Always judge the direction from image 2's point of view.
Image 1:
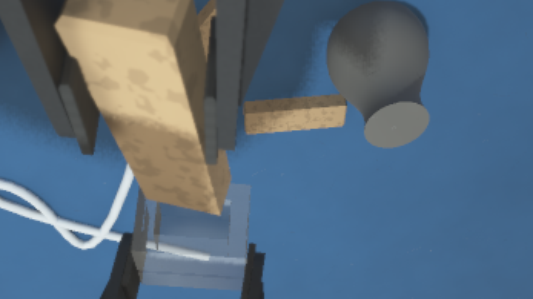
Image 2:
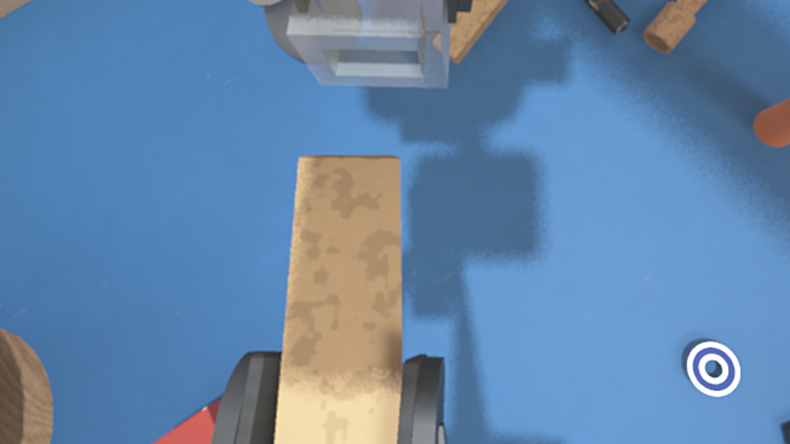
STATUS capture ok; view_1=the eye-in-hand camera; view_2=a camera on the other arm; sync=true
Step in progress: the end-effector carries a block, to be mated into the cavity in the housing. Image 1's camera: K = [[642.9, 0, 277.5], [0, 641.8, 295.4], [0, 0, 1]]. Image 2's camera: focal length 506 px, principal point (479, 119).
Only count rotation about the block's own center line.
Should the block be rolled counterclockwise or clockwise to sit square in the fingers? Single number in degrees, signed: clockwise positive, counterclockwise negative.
-12
